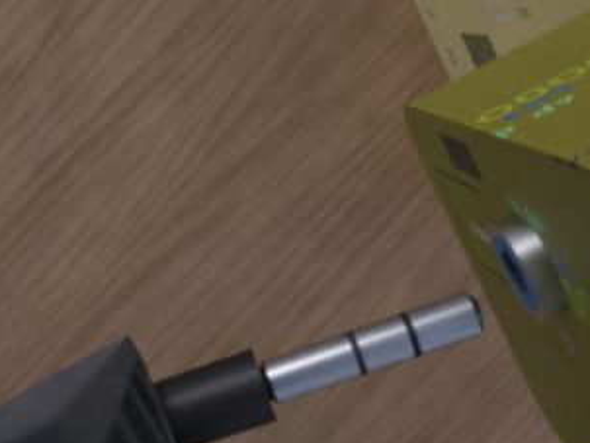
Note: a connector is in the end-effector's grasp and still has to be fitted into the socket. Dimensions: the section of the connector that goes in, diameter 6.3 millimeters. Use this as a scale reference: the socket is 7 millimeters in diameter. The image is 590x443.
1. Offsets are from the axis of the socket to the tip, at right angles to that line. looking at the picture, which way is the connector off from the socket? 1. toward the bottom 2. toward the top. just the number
1
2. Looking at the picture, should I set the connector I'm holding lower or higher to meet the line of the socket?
higher
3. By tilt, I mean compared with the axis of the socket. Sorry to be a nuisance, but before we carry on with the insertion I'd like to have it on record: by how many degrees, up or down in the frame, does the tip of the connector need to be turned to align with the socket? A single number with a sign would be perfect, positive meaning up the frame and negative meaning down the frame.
+7.3°
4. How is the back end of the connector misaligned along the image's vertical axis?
Tilted up
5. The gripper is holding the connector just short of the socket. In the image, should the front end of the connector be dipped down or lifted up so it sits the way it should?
up
